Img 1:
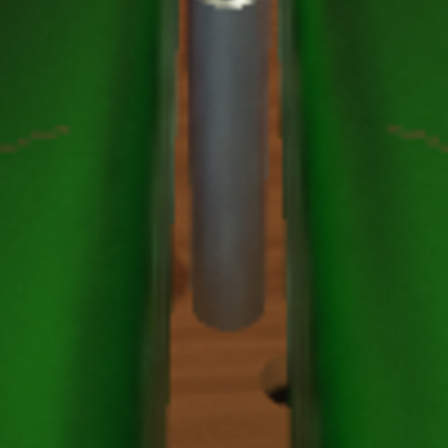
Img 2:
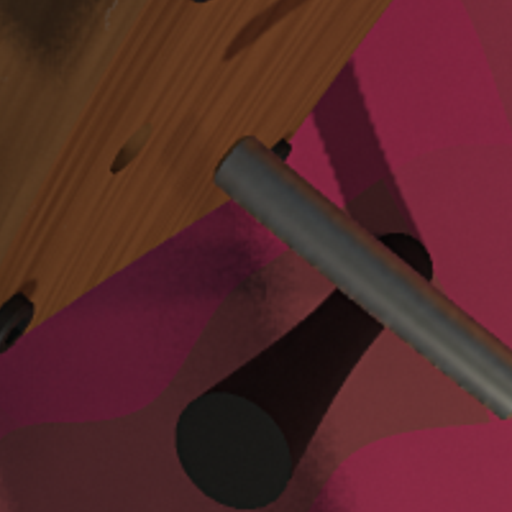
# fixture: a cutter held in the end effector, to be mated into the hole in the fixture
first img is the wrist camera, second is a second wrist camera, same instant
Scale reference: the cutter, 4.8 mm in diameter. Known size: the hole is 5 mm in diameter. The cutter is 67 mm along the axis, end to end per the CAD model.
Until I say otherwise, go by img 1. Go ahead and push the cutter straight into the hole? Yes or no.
No. Move the cutter 4.6 mm right and 0.8 mm towards the camera. Then push it straight in.
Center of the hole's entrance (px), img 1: (296, 379)
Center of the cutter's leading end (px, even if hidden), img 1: (228, 308)
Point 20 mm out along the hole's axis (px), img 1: (303, 187)
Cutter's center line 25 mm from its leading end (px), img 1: (228, 38)
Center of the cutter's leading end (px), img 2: (229, 155)
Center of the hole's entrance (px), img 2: (131, 148)
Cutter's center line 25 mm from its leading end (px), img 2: (474, 359)
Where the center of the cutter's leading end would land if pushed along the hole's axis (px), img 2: (165, 101)
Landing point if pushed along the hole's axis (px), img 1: (228, 369)

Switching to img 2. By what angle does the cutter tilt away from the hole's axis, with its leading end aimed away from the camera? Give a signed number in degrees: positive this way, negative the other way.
0
